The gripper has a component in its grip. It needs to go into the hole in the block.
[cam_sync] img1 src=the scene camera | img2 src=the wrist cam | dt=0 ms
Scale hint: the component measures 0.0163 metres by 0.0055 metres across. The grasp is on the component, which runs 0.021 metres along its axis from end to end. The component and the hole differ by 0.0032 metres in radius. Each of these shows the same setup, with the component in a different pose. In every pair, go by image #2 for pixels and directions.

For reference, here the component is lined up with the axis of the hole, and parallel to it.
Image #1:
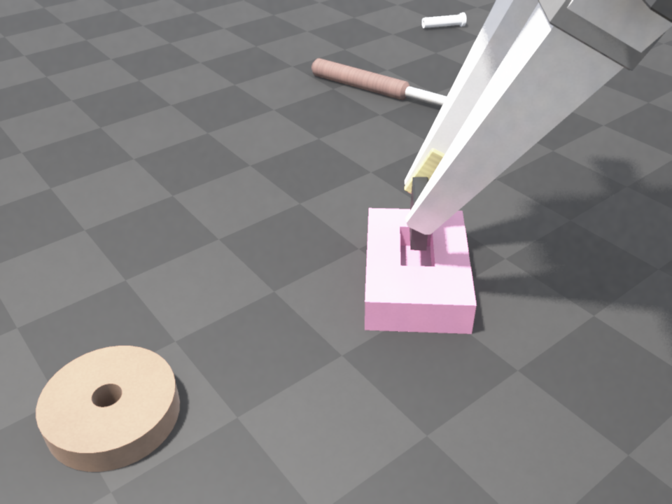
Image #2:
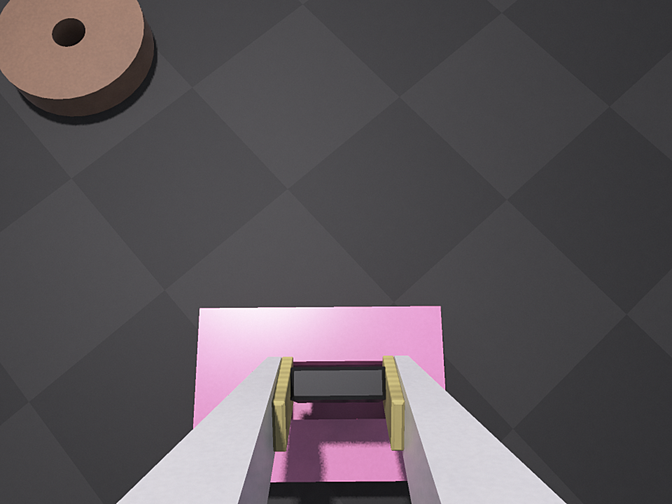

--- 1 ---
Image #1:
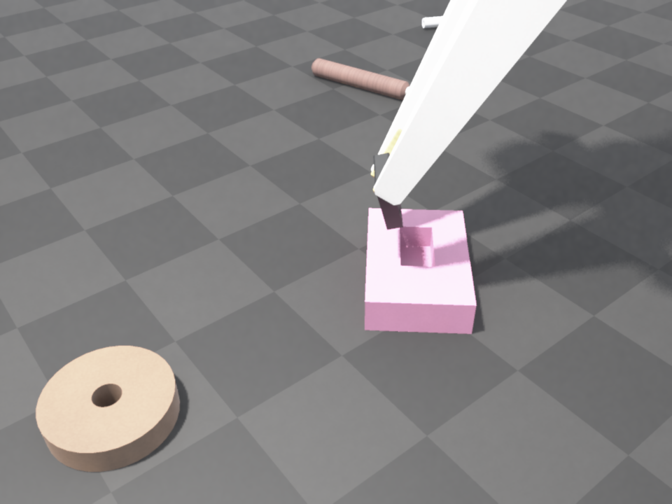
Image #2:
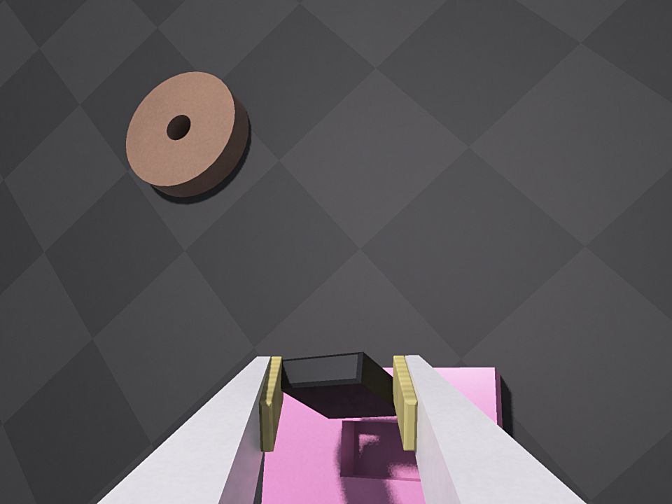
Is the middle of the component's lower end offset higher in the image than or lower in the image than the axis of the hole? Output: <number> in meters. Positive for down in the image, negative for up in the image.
-0.009
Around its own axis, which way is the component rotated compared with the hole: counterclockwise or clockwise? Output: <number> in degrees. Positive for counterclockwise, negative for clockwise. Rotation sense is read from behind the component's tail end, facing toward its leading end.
2.3
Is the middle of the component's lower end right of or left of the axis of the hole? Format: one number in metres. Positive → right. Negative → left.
-0.001
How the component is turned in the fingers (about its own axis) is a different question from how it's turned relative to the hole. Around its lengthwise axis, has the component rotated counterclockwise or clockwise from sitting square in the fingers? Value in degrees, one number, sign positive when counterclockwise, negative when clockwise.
-6.6
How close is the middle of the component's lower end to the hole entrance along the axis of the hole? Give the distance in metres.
0.015 m

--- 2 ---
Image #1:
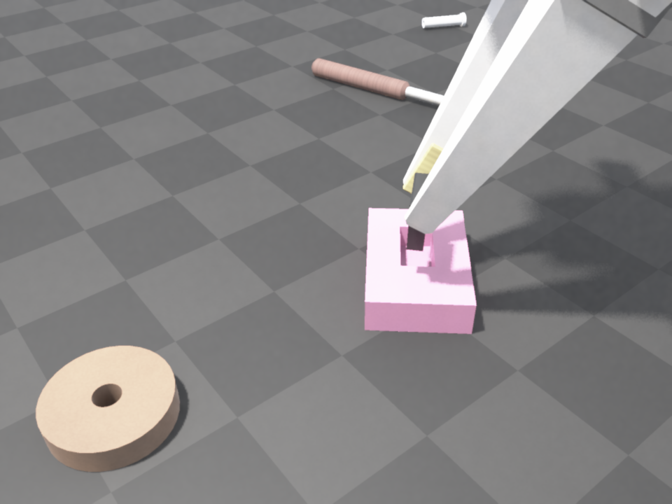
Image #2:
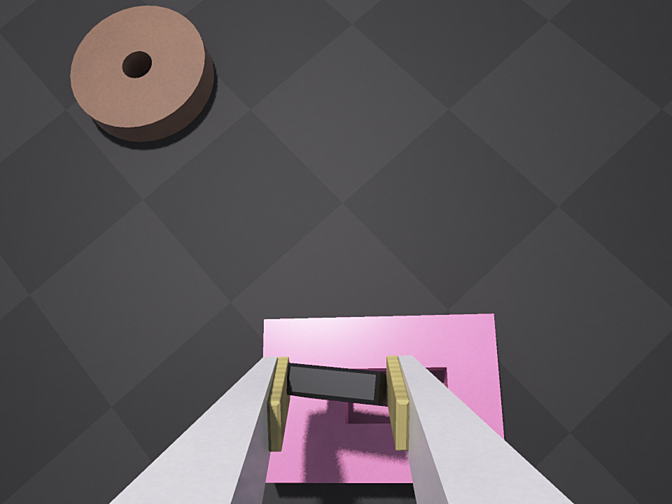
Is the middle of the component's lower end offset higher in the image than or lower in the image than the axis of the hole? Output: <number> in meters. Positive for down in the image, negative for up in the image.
-0.001
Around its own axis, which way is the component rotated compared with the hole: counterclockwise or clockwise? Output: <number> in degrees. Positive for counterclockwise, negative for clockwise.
-6.8
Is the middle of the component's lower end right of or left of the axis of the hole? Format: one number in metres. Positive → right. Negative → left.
-0.009
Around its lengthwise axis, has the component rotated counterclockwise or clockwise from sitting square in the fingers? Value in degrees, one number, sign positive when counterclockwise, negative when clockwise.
-6.8
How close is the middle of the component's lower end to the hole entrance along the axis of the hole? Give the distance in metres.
0.012 m

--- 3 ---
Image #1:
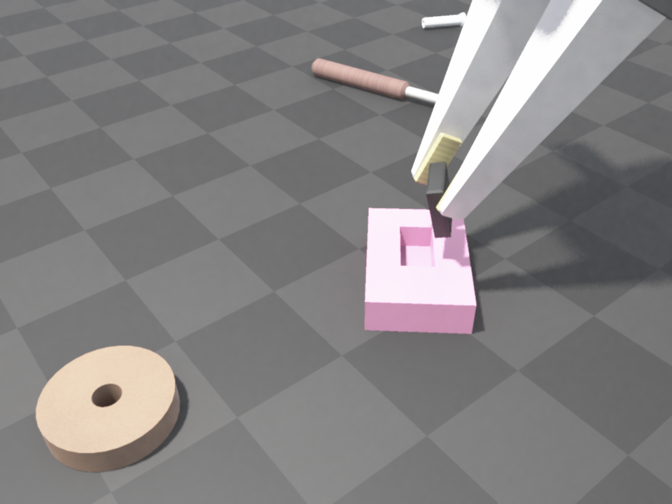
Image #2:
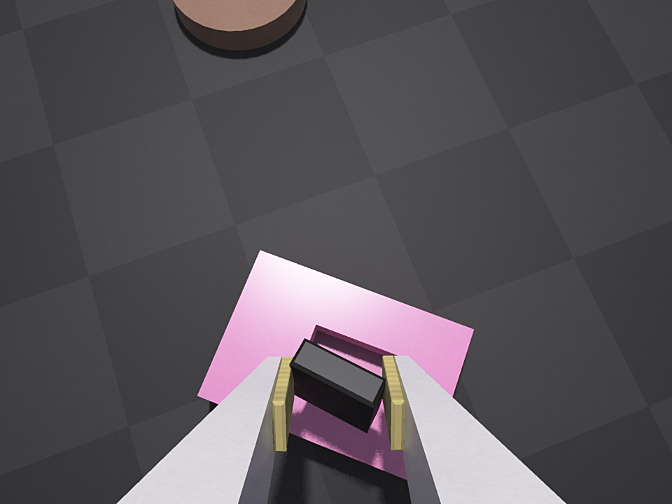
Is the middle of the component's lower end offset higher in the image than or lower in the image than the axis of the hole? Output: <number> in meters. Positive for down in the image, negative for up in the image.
0.008
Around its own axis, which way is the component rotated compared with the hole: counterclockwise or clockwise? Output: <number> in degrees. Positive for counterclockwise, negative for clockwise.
-6.8
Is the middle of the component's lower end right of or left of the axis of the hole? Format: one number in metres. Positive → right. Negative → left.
-0.004
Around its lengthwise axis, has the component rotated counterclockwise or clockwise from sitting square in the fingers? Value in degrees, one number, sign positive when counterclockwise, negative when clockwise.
-28.0
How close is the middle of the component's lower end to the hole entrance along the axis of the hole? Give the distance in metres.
0.011 m

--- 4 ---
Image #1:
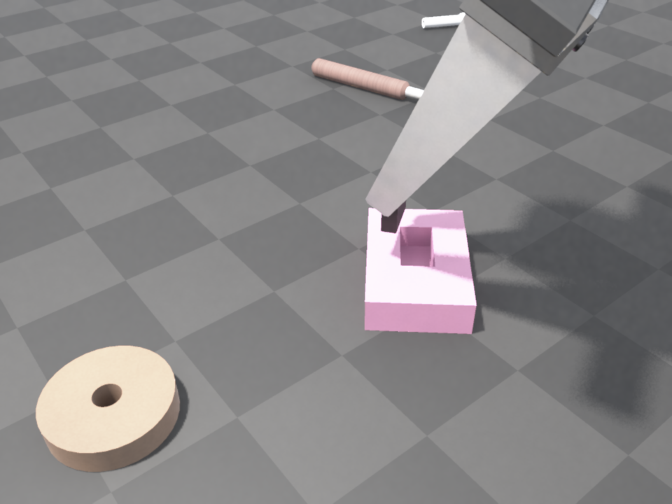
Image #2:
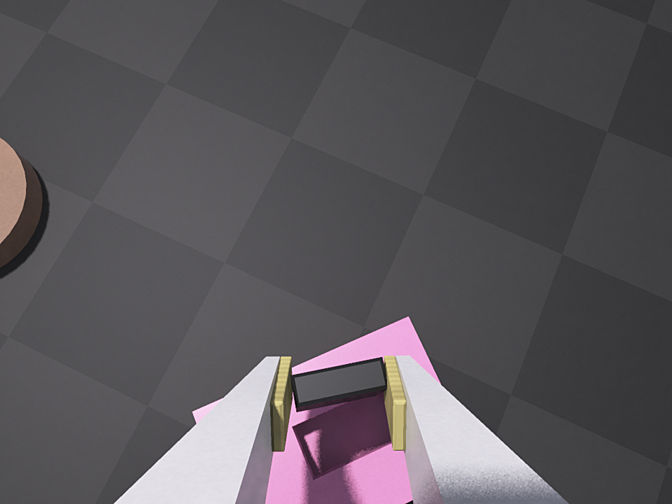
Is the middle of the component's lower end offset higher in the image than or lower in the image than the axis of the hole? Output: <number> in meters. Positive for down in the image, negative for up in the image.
-0.008
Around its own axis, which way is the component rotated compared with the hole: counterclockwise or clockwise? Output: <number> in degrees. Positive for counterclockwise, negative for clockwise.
-12.2
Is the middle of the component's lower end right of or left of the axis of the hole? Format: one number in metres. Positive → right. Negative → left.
-0.004
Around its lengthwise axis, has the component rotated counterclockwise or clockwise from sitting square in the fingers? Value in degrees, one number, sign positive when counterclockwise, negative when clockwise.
11.1
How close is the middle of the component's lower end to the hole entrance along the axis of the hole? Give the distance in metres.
0.011 m

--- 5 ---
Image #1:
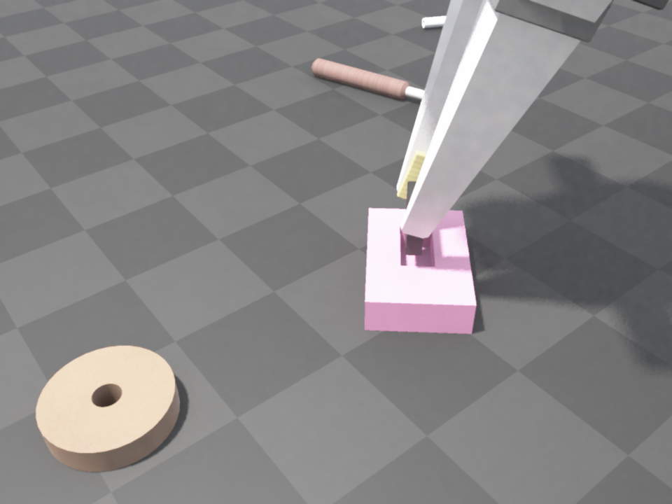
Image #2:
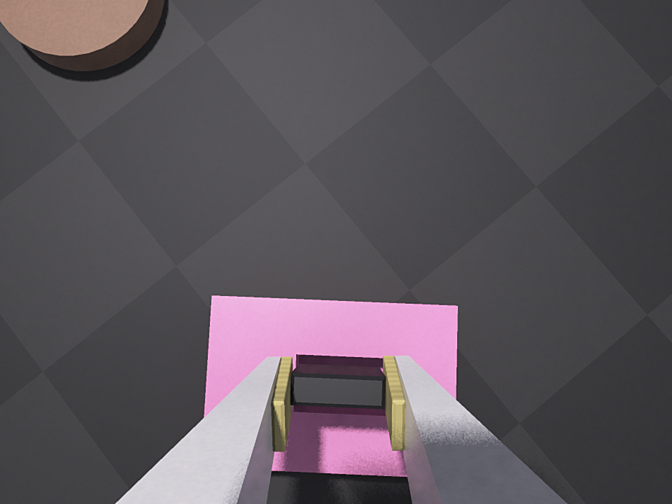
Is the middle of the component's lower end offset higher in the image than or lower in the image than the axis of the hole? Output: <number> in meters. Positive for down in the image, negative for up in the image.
-0.002
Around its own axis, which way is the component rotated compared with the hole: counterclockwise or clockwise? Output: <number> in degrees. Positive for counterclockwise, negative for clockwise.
0.0
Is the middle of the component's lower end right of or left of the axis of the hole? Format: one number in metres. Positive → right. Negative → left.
-0.002
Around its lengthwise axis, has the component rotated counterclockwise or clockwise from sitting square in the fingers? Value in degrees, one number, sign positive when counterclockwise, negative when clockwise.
-2.9
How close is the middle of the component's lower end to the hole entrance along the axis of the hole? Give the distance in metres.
0.003 m
